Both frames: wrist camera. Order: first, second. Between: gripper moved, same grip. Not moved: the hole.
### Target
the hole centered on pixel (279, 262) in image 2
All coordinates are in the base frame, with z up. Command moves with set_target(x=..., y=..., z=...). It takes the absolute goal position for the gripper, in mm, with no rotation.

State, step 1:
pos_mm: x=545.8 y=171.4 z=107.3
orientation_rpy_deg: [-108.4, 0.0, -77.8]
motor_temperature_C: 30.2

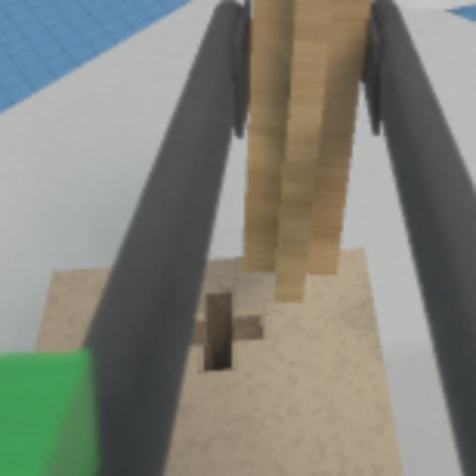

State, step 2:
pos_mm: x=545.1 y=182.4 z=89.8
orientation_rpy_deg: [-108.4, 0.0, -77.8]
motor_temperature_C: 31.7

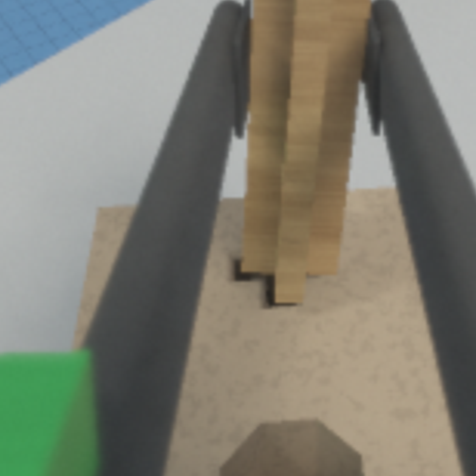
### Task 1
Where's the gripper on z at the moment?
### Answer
89.8 mm
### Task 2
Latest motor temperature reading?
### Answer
31.7 C
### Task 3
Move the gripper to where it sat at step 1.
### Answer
set_target(x=545.8, y=171.4, z=107.3)
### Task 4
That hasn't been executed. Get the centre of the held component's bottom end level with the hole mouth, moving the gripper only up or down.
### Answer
set_target(x=545.1, y=182.4, z=85.6)
